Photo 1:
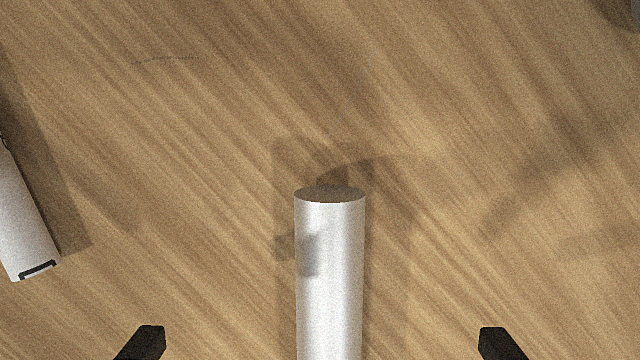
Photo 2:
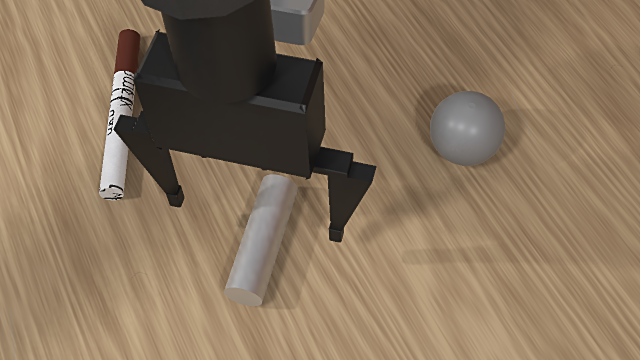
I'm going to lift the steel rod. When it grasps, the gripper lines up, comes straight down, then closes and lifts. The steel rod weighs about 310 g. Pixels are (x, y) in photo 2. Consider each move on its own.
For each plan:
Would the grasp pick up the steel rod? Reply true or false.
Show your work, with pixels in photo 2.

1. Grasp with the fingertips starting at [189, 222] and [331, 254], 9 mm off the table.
Way in: clear.
The fingers overlap it by 16 mm from their tips.
Width at the pads: 24 mm
Once gripped, the pads press on it head-on.
Weight: about 310 g
Center of mass: [262, 238], 2 mm horizontally from the middle of where it's gripped
The pads can hold that.
Answer: true

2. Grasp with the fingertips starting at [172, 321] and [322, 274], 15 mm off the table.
Way in: clear.
The fingers overlap it by 10 mm from their tips.
They meet a corner or a slope.
That's too steep for friction to hold.
Answer: false

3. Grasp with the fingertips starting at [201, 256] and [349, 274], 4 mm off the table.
Way in: clear.
The fingers overlap it by 21 mm from their tips.
Width at the pads: 24 mm
Once gripped, the pads press on it head-on.
Weight: about 310 g
Center of mass: [262, 238], 14 mm horizontally from the middle of where it's gripped
The pads can hold that.
Answer: true

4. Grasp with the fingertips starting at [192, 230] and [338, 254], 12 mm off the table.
Way in: clear.
The fingers overlap it by 13 mm from their tips.
Width at the pads: 24 mm
Once gripped, the pads press on it about 5° from head-on.
Weight: about 310 g
Center of mass: [262, 238], 2 mm horizontally from the middle of where it's gripped
The pads can hold that.
Answer: true

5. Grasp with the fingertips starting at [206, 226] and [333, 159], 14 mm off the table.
Way in: clear.
The fingers overlap it by 10 mm from their tips.
They meet a corner or a slope.
That's too steep for friction to hold.
Answer: false
